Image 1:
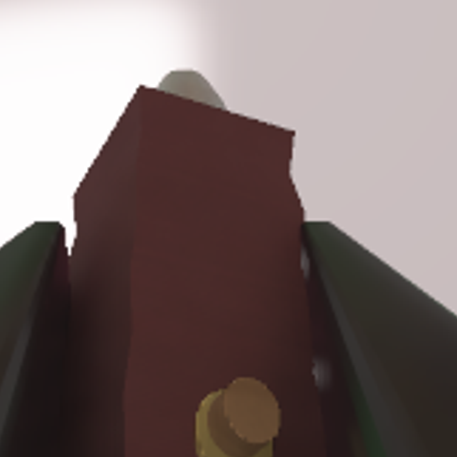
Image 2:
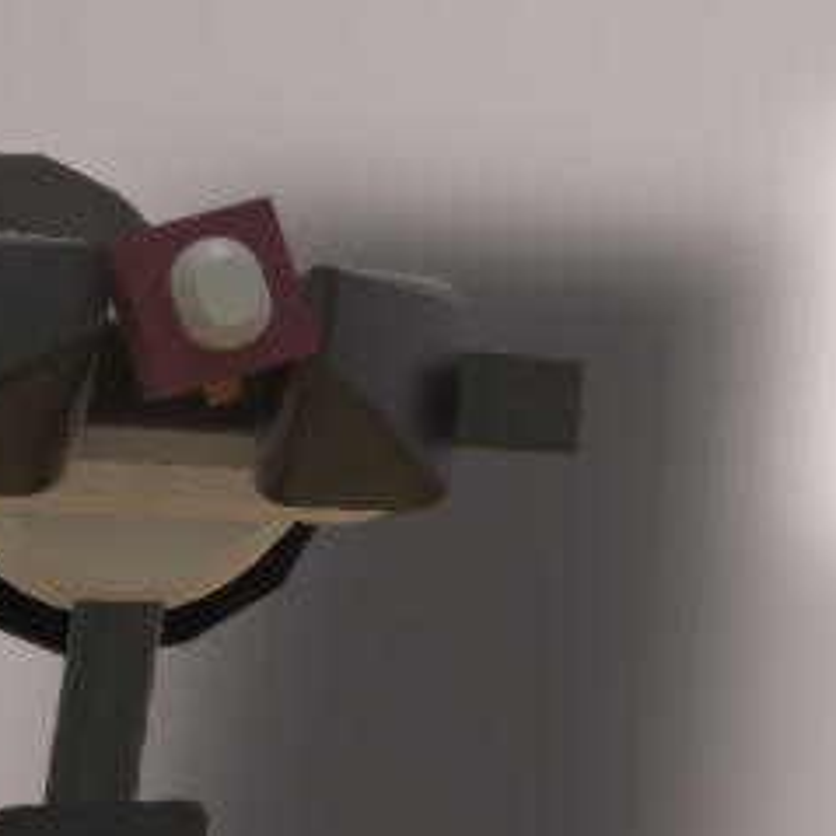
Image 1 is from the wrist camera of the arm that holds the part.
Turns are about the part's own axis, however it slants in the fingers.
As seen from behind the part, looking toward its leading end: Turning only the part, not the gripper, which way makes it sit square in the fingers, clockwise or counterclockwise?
Counterclockwise
